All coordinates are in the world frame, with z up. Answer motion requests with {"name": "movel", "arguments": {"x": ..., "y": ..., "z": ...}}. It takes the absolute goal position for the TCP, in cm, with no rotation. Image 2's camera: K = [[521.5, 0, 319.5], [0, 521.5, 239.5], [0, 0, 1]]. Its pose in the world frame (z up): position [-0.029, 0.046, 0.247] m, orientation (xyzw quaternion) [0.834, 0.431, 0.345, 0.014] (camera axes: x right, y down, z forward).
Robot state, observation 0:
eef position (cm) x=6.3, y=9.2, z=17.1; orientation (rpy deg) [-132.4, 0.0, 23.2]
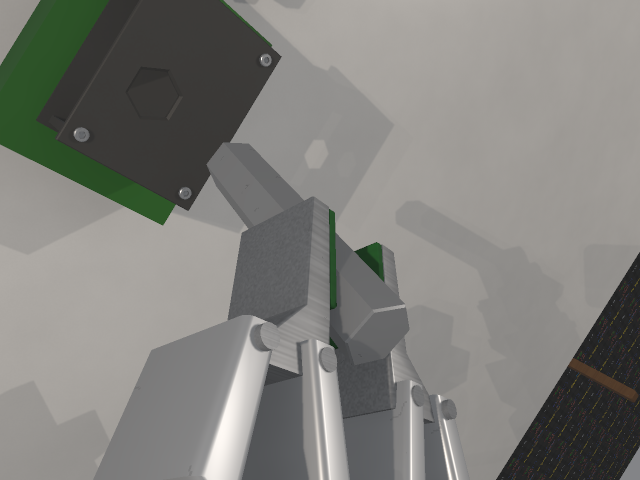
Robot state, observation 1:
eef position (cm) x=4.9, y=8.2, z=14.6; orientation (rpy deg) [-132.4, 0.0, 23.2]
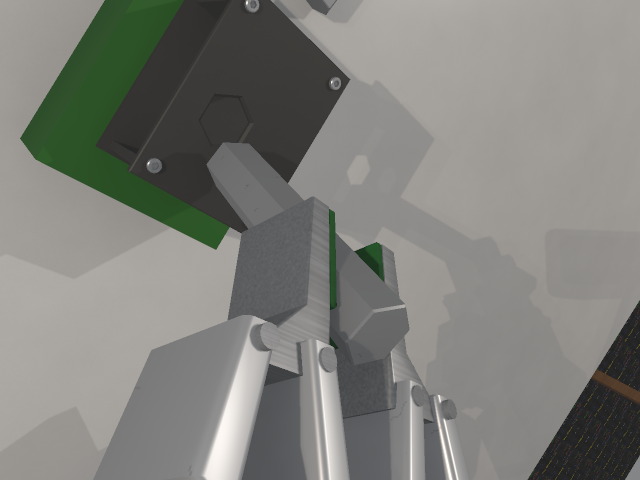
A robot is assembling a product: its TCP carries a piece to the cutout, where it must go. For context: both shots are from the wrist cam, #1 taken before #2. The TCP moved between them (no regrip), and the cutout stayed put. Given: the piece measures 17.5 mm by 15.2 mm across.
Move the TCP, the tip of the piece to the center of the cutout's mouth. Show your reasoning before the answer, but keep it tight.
Now at x=4.9, y=8.2, z=14.6
Move by x=-1.0, y=0.8, z=-0.7
x: 4.9 - 1.0 = 3.9
y: 8.2 + 0.8 = 9.0
z: 14.6 - 0.7 = 13.9
=> {"name": "movel", "arguments": {"x": 3.9, "y": 9.0, "z": 13.9}}

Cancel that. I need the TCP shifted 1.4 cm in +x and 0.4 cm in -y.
{"name": "movel", "arguments": {"x": 6.3, "y": 7.8, "z": 14.6}}

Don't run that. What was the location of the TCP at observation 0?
x=6.3, y=9.2, z=17.1
